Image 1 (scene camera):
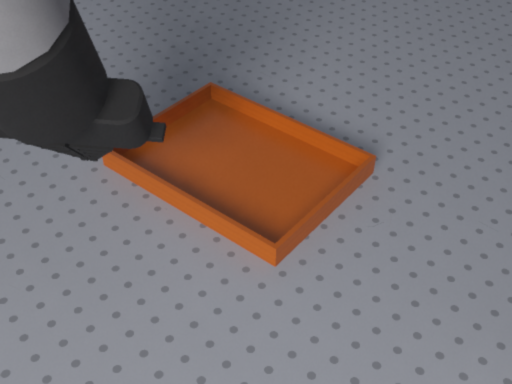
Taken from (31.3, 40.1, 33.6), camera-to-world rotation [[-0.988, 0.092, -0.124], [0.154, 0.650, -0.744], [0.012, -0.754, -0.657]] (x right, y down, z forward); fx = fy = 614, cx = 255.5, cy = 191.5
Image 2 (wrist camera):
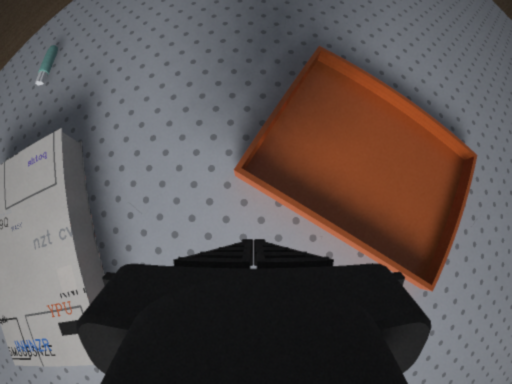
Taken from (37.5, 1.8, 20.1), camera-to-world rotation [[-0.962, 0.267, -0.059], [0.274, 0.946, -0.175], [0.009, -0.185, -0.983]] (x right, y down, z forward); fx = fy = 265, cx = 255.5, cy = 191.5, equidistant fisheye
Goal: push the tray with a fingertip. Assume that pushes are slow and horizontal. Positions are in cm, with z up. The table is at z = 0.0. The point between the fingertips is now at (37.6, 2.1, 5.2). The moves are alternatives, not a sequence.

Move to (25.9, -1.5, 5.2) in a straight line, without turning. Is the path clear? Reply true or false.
true

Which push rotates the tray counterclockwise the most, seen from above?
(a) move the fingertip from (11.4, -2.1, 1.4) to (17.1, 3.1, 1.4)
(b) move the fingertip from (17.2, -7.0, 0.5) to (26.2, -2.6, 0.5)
(b)

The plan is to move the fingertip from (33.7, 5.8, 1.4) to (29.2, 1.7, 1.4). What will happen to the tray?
It slides along with almost no turn.
